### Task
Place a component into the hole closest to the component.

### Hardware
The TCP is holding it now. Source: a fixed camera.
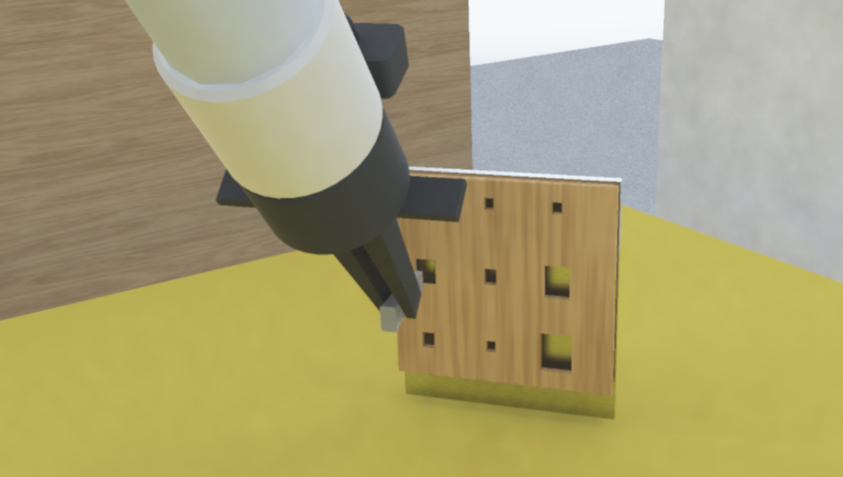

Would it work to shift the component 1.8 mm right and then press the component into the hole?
Not yet. Swing the component's back end 3° up in the image, pivoting on its leading end. Then make that move, and slide it straight in.
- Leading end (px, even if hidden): [415, 280]
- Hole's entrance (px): [426, 271]
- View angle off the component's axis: 30°
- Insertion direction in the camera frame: [0.31, -0.33, 0.89]
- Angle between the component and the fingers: 51°
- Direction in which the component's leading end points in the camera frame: [0.28, -0.38, 0.88]
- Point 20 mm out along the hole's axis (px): [415, 283]
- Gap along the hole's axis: 15.4 mm
